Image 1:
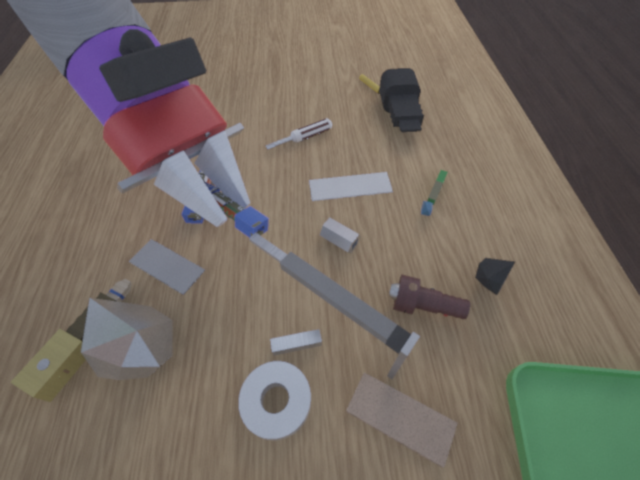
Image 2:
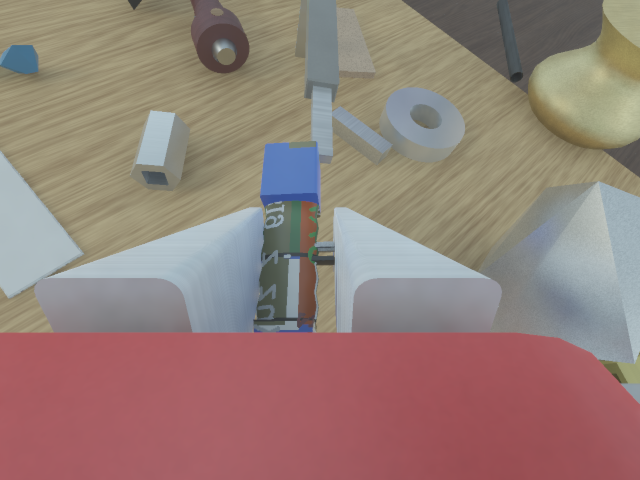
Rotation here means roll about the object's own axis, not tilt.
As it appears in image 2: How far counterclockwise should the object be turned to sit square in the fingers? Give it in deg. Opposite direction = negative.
-4.6
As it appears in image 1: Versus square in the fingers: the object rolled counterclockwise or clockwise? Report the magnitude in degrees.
clockwise, 4.6 degrees
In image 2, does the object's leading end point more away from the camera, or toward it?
away
